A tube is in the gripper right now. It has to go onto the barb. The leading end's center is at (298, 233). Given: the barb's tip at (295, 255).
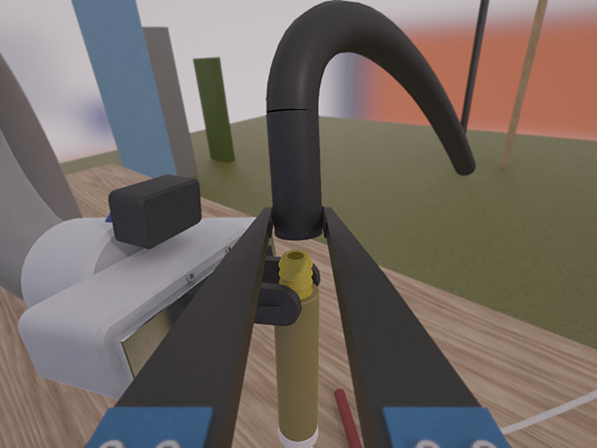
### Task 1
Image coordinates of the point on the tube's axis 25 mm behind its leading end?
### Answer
(295, 179)
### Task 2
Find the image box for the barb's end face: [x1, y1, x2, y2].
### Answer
[282, 249, 308, 261]
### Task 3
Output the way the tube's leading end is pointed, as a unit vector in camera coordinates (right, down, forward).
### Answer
[0.05, 0.97, 0.25]
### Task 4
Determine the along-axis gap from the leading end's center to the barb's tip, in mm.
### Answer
11.8
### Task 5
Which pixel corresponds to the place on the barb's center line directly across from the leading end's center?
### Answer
(295, 232)
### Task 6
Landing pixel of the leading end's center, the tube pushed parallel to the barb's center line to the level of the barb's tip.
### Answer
(298, 256)
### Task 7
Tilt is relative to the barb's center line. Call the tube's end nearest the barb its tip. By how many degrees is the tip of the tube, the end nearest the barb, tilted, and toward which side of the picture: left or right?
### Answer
2° to the right
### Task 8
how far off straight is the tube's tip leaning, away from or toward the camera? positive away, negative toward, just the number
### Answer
-6°
